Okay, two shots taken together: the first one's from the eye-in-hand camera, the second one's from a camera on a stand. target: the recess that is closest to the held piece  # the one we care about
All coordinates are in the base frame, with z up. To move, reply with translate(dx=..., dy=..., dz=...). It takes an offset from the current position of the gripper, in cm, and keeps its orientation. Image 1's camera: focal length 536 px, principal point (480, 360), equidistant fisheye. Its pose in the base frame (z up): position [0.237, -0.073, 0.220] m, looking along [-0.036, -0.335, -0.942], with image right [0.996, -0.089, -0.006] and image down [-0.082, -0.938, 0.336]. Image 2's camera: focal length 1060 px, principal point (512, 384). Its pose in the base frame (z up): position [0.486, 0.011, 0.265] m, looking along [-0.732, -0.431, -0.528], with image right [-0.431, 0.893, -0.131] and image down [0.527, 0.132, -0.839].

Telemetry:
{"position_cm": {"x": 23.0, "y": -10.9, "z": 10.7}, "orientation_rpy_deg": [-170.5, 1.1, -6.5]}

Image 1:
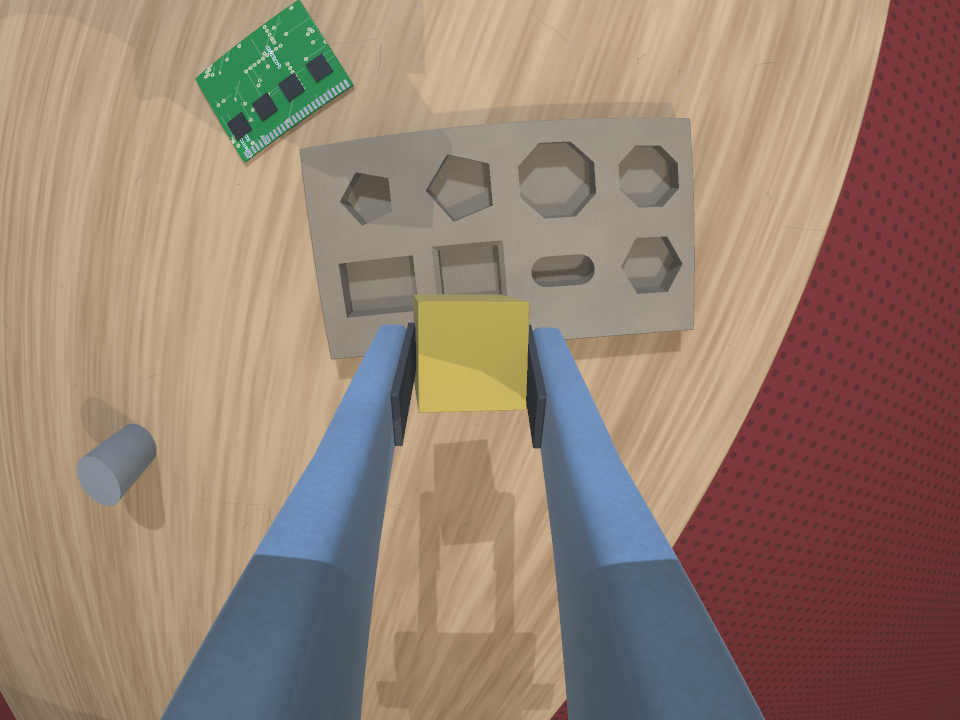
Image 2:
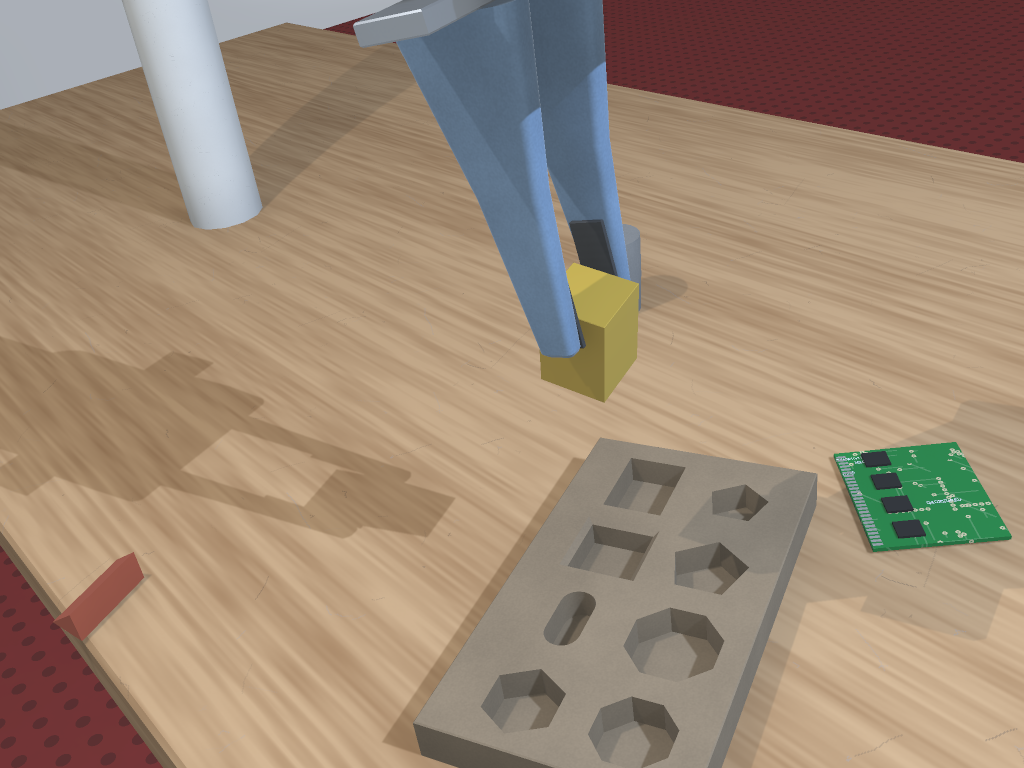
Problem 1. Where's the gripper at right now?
{"x": 23.0, "y": -10.9, "z": 10.7}
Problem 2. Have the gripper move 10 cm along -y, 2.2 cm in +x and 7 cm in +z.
translate(dx=2.2, dy=-10.0, dz=7.0)
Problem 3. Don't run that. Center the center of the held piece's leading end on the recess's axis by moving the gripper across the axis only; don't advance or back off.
translate(dx=0.2, dy=0.1, dz=0.0)
